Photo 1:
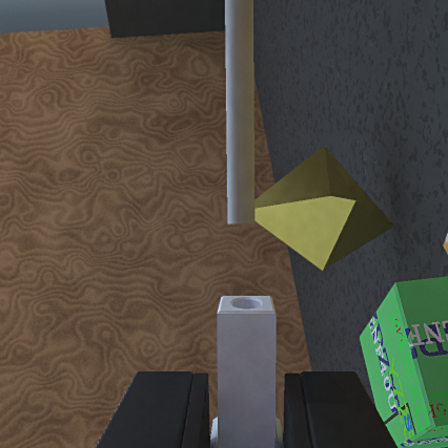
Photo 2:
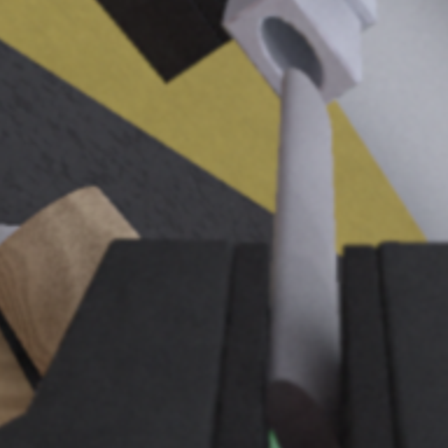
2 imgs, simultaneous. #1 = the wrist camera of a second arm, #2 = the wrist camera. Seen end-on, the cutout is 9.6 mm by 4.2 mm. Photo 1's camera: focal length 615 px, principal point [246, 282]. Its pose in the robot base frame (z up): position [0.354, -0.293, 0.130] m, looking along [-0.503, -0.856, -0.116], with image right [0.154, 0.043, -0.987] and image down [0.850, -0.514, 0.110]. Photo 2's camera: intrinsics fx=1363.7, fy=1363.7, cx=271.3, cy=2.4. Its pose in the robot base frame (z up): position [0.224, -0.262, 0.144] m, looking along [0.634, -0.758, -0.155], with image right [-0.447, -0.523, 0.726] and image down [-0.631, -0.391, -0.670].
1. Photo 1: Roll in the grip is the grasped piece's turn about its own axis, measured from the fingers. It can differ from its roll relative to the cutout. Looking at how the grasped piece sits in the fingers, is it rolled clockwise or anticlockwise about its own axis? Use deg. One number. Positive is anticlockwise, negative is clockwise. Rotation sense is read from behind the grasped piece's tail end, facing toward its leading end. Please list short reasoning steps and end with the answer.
Across its leading end, its midline runs from [230, 223] to [253, 223]
Square in the fingers, that would run from [232, 223] to [251, 223]
So it's rolled about 23° anticlockwise
=> 23
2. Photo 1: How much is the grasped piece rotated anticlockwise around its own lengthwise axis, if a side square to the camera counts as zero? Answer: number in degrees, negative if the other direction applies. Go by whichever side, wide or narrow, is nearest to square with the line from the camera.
-14
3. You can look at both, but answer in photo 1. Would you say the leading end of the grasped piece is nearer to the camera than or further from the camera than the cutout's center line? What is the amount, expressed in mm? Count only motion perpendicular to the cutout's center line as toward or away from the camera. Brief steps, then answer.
Photo 1: leading end at [241, 223], cutout at [246, 302]
Photo 2: leading end at [306, 108], cutout at [292, 54]
Let g be the gap along the axis, d the offset away from photo 1's camera, and s the offset to the right in photo 1
s ≈ -0.7 mm
In photo 1 it looks 11.9 mm out along the axis: 0.98 g + 0.17 d = 11.9
In photo 2 it looks 2.0 mm across the axis (right is positive): 0.67 d - 0.74 s = 2.0
Solving: g = 11.8 mm, d = 2.2 mm
=> further, 2.2 mm
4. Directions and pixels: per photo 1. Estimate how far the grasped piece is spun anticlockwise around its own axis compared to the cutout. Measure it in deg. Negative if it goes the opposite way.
-13
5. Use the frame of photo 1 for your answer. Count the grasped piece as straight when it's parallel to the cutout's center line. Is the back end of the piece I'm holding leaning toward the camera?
No.
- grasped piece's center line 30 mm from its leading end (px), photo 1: [239, 16]
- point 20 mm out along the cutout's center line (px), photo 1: [246, 167]
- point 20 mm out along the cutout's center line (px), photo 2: [283, 129]
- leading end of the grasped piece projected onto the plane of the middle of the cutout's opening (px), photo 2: [309, 66]
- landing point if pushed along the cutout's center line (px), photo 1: [241, 300]
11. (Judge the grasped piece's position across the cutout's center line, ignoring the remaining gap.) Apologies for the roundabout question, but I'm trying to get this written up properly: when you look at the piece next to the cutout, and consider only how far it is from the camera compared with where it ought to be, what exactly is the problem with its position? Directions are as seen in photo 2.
It's too far from the camera
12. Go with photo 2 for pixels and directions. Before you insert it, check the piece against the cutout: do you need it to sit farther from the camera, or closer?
Closer
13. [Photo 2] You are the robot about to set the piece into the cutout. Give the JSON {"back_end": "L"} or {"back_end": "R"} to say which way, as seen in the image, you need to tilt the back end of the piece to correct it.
{"back_end": "L"}
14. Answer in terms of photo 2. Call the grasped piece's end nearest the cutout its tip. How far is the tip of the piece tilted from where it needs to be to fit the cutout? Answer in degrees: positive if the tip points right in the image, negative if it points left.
-2°
